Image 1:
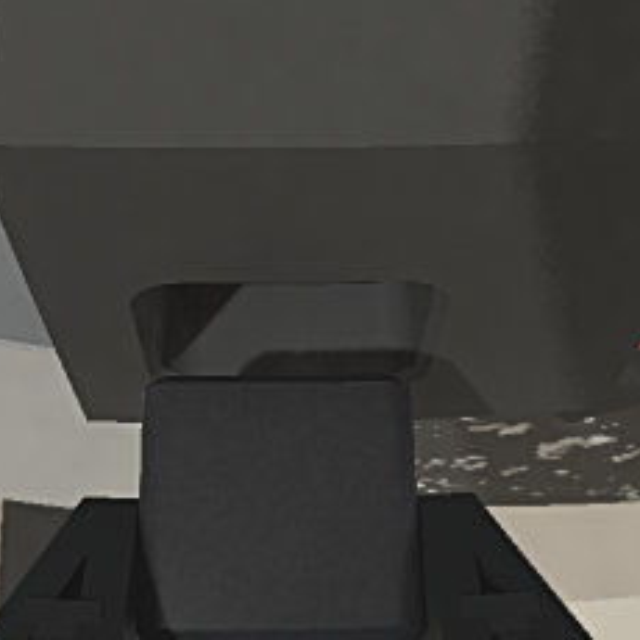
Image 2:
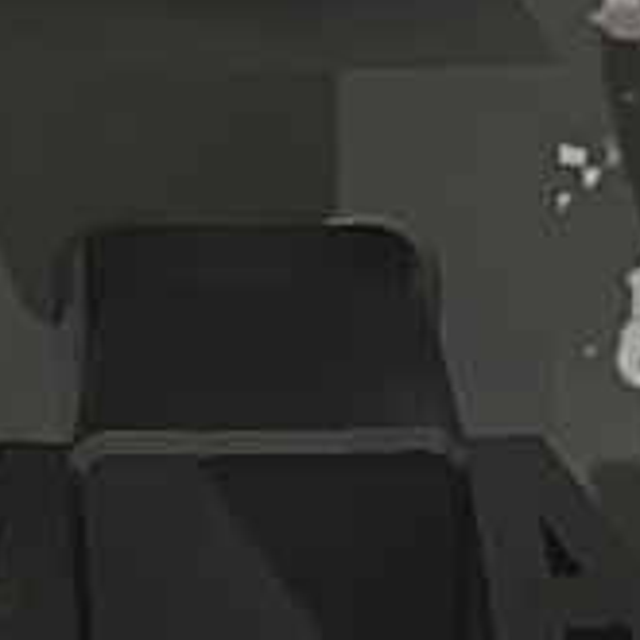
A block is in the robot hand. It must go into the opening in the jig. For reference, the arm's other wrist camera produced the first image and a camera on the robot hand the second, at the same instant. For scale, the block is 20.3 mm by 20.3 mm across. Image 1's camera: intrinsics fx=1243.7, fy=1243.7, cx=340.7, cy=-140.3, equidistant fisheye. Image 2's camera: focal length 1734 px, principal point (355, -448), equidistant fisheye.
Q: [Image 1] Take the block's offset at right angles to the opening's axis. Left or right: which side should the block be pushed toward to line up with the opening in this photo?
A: right

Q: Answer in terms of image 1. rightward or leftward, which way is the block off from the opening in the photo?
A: leftward

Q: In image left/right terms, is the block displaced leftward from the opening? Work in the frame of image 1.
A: Yes
